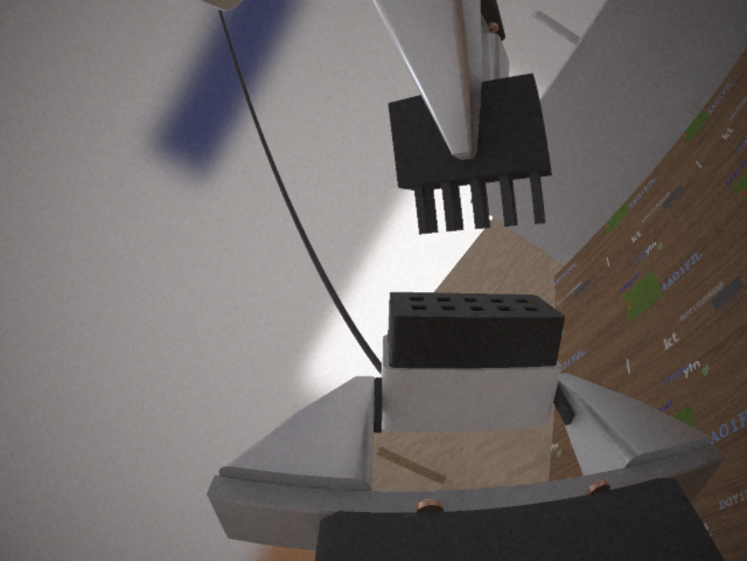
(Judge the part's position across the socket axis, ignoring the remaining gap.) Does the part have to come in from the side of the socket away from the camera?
Yes
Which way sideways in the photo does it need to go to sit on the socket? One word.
left
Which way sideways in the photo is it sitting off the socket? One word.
right
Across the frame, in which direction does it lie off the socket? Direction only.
right
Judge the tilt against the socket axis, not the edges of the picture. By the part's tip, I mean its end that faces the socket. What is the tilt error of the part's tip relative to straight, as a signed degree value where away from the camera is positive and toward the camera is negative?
-4°
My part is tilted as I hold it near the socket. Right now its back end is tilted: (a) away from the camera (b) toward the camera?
a
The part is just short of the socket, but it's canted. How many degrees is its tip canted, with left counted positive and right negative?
-9°
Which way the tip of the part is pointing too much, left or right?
It points too much to the right.
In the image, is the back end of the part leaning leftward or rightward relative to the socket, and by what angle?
Leftward, 9°
